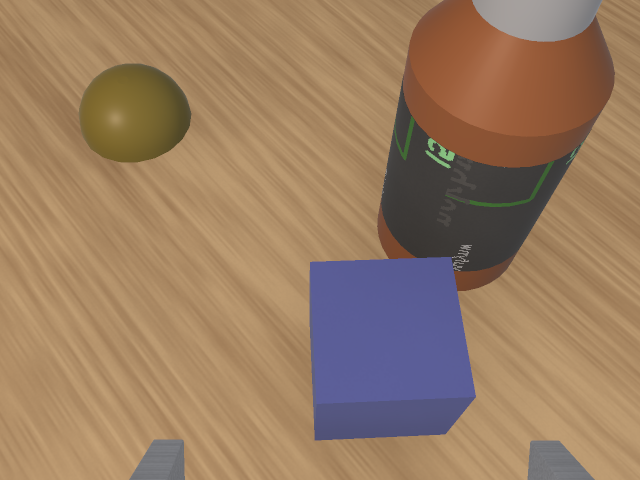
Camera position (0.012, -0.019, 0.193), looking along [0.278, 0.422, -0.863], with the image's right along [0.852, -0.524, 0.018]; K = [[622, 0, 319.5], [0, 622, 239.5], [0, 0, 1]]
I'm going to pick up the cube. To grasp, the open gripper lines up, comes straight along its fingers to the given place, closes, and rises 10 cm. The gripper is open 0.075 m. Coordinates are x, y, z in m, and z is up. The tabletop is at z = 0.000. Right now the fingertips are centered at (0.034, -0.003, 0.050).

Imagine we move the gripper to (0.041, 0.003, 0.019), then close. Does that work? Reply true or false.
false
